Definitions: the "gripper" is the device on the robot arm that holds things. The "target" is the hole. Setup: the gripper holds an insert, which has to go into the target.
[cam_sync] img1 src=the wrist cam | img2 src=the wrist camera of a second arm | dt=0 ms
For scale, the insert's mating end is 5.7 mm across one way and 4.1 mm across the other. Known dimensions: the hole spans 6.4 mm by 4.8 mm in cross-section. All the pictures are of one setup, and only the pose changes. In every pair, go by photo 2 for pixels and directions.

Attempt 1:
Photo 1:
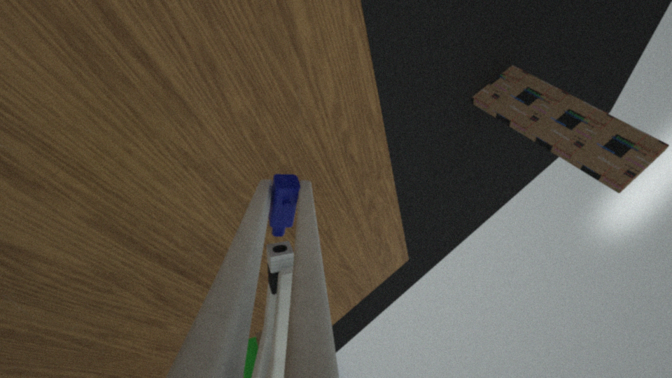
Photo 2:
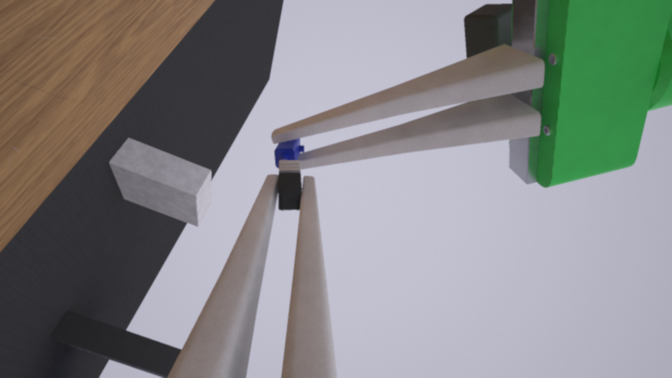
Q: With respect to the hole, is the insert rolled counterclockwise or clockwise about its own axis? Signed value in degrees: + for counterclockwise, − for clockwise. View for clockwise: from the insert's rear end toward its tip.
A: -4.4
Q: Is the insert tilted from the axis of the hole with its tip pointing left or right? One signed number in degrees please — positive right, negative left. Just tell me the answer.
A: -9.1
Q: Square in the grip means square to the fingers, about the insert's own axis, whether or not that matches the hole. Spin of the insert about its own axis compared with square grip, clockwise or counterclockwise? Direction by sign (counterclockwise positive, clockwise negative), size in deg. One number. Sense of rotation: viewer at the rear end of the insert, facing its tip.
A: 12.0
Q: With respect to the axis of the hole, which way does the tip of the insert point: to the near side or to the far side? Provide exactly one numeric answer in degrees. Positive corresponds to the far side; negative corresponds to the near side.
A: -6.5
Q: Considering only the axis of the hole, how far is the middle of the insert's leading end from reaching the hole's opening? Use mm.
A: 5.8 mm

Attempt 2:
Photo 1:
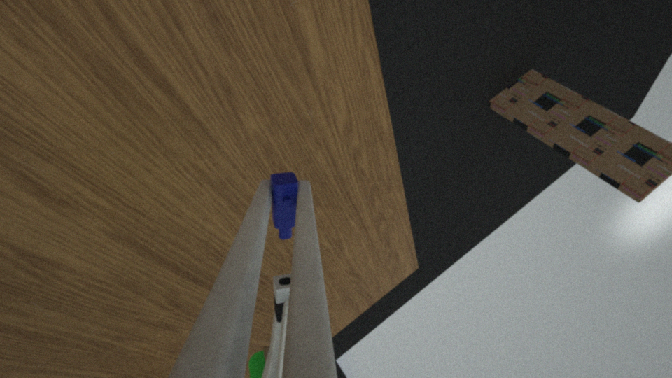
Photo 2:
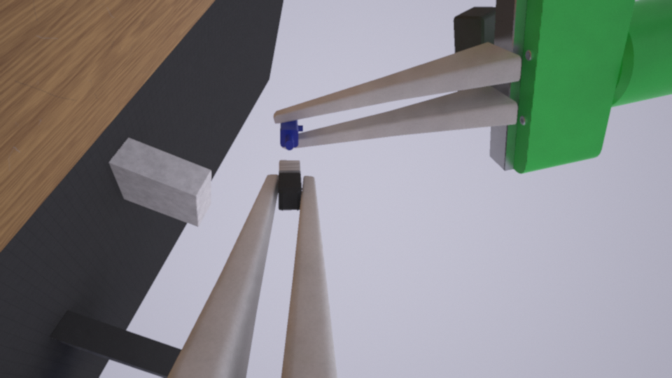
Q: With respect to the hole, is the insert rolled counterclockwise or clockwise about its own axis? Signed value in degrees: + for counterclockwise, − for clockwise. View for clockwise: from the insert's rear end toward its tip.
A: 0.0
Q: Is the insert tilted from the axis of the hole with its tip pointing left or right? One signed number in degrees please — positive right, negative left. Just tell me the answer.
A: 0.2
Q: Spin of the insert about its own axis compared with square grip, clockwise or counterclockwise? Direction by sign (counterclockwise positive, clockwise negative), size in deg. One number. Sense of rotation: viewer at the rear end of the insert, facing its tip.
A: 14.4
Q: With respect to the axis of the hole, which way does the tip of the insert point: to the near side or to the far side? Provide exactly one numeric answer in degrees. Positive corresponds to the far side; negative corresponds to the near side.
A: 0.1
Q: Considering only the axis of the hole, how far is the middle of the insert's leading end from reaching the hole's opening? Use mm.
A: 26.6 mm

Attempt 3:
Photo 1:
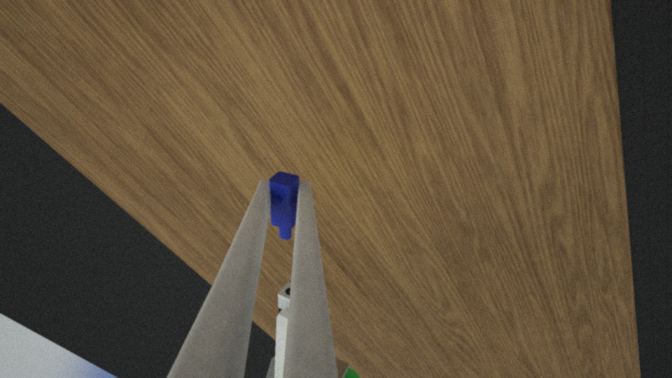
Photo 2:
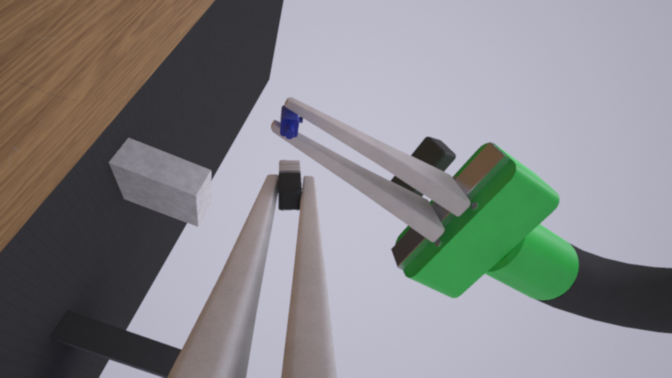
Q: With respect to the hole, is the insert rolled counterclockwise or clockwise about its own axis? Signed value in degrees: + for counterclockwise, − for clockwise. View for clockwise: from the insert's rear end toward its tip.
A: 6.3
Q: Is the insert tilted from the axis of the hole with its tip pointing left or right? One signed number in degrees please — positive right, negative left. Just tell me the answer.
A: 0.0
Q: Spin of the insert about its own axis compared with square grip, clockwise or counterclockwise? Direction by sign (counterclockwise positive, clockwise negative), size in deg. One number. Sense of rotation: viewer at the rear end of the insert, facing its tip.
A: -24.4
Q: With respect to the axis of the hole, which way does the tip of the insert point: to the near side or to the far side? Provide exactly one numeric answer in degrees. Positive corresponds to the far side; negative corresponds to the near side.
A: 0.0
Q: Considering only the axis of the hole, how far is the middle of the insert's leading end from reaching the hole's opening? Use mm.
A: 32.2 mm
